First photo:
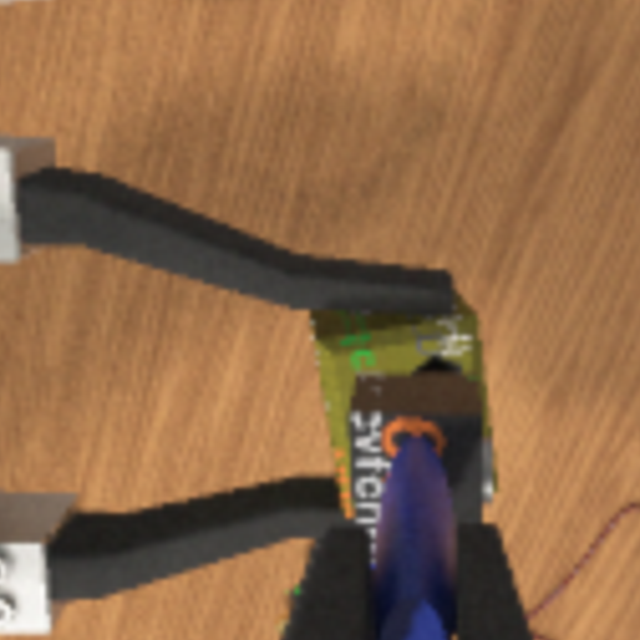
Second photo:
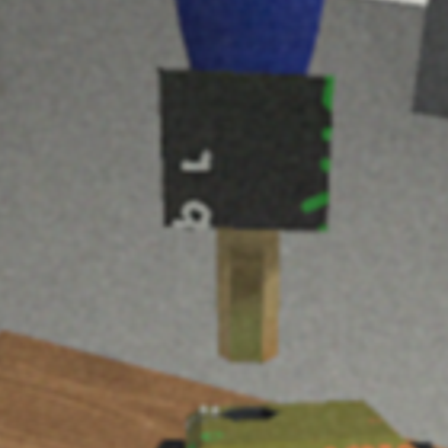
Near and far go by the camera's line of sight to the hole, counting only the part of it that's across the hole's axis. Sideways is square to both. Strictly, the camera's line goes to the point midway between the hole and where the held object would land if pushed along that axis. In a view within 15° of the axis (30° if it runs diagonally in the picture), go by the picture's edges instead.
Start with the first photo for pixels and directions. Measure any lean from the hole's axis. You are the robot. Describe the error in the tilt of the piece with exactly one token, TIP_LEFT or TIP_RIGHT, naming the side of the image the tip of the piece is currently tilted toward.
TIP_RIGHT

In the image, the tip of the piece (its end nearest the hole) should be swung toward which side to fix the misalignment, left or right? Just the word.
left

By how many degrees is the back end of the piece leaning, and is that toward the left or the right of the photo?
8°, toward the left.

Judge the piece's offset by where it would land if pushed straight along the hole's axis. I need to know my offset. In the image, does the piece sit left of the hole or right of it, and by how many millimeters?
Left of it, 4.0 mm
